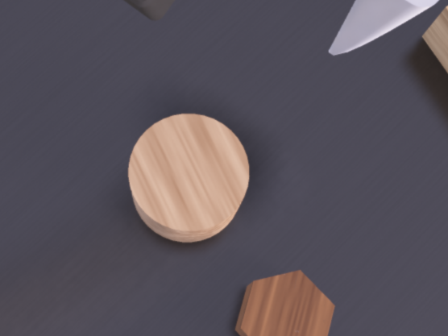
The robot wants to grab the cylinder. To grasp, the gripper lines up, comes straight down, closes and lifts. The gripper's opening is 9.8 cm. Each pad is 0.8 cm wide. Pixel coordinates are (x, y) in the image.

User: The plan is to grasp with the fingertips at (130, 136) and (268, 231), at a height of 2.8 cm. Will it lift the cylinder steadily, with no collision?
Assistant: Yes
